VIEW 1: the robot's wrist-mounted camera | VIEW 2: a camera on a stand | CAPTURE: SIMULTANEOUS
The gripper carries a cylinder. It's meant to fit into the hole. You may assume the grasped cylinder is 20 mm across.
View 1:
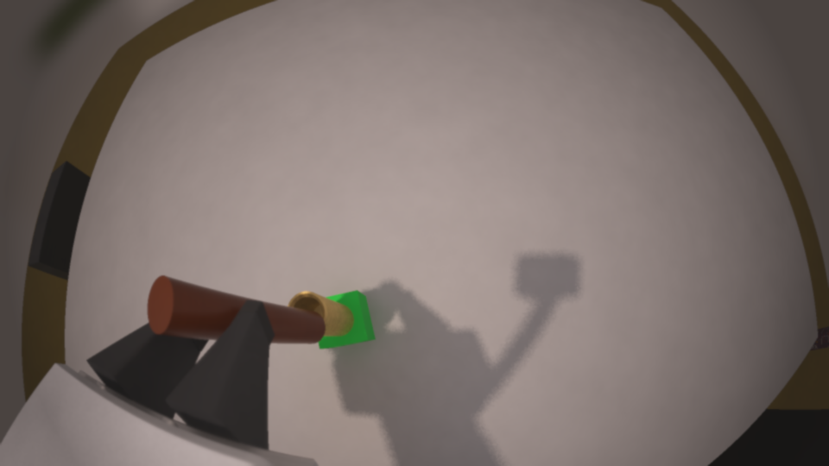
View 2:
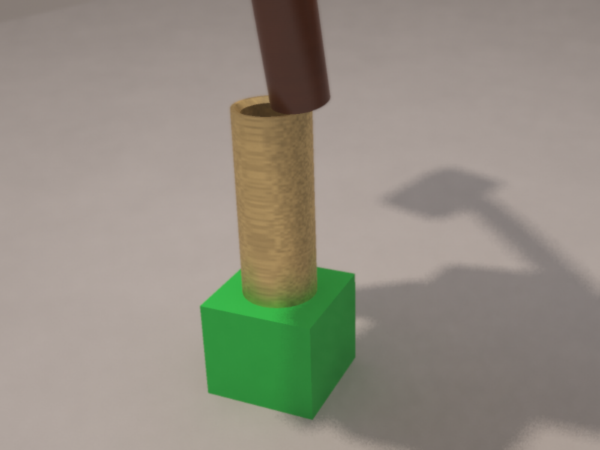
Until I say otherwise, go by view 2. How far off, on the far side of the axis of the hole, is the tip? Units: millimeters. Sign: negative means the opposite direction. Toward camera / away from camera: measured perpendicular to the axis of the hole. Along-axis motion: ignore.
-2.0

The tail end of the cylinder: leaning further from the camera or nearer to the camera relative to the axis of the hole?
Nearer

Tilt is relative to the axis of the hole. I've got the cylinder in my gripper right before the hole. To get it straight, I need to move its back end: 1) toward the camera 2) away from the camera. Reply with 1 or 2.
2

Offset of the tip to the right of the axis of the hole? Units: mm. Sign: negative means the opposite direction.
+9.6

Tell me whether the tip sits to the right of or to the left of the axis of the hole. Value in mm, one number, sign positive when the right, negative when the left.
+9.6

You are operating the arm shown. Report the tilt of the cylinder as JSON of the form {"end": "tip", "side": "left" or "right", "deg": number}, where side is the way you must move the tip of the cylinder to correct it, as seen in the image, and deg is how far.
{"end": "tip", "side": "left", "deg": 7}

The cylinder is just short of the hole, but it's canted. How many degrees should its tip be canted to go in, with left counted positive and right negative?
+7°
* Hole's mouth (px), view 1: (306, 313)
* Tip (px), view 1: (311, 327)
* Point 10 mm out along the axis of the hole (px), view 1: (299, 311)
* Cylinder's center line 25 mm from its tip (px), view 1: (286, 325)
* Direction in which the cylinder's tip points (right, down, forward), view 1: [0.23, 0.32, 0.92]
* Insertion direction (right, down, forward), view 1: [0.04, 0.34, 0.94]
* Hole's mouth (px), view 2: (271, 106)
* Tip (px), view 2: (300, 100)
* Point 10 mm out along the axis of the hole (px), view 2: (269, 76)
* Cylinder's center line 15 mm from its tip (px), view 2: (293, 57)
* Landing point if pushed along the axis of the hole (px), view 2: (300, 106)
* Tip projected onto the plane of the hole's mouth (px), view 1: (312, 327)
